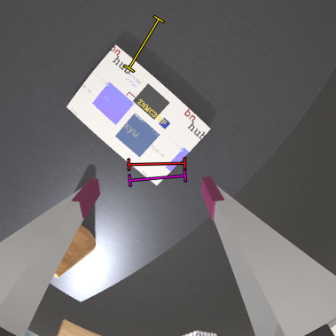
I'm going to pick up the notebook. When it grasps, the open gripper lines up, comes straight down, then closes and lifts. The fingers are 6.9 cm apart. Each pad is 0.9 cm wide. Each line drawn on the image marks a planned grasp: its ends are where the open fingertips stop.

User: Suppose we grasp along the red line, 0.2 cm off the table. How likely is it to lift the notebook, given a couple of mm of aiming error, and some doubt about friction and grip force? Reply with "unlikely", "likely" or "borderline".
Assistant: unlikely
